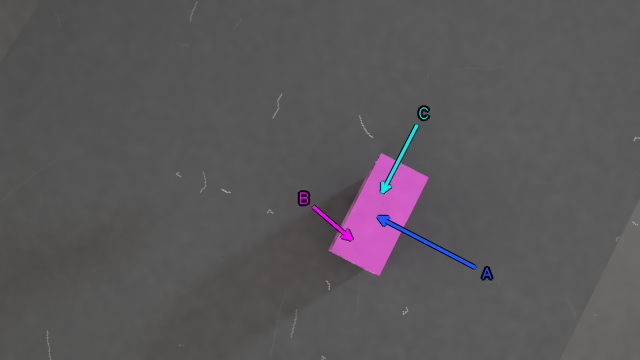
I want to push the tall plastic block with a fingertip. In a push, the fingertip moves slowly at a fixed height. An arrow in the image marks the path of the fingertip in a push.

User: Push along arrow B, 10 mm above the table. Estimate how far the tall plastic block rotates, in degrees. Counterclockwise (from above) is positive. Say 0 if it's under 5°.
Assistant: 32
